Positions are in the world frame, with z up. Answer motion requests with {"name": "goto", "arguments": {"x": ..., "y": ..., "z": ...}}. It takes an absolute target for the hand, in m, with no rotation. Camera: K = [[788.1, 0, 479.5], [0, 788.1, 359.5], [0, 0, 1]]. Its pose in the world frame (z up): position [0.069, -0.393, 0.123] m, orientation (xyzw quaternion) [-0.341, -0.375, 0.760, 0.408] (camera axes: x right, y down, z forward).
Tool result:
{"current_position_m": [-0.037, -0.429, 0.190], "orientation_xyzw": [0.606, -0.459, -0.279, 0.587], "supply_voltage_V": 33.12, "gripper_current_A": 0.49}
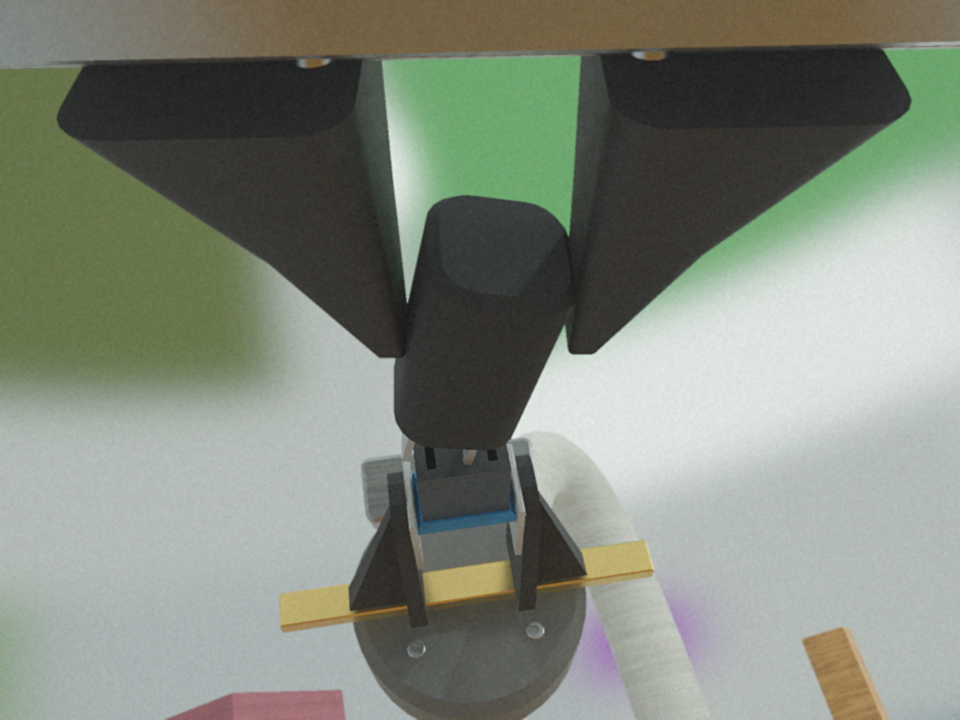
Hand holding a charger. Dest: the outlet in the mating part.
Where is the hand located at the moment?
[-0.037, -0.429, 0.190]
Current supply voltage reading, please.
33.12 V
